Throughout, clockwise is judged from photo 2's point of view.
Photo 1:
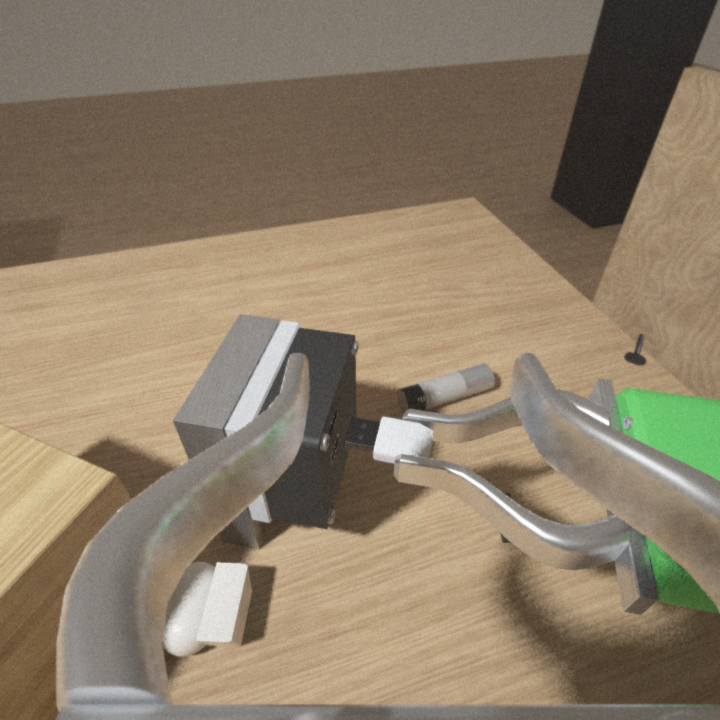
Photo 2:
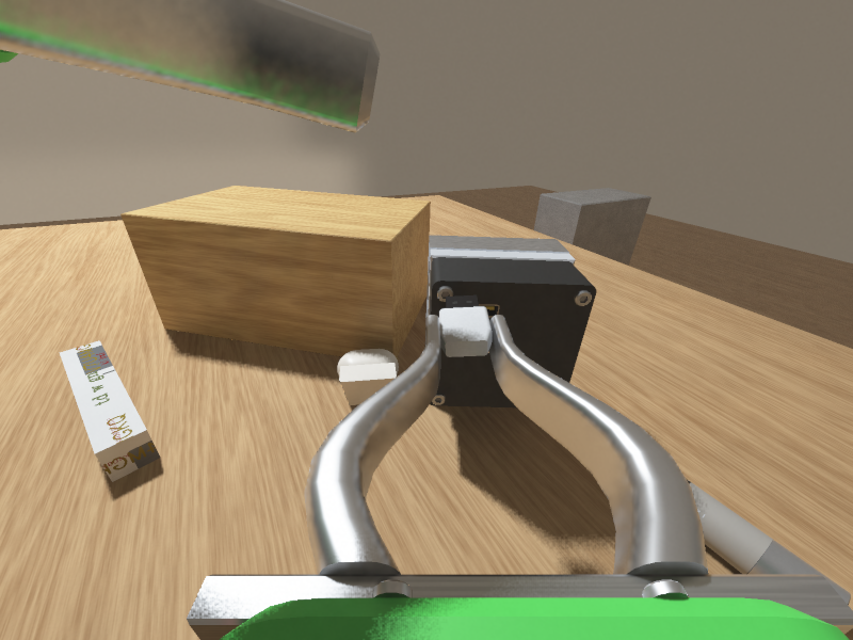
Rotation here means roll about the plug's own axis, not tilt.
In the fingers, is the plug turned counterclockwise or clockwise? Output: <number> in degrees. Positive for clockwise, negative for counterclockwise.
-5
